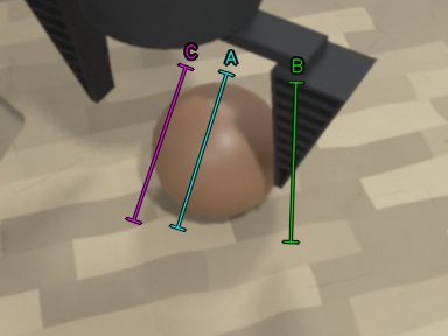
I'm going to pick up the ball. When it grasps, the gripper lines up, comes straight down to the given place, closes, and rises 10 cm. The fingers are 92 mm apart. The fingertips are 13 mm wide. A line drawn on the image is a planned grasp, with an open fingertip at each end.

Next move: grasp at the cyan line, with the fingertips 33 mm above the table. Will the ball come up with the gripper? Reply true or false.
true
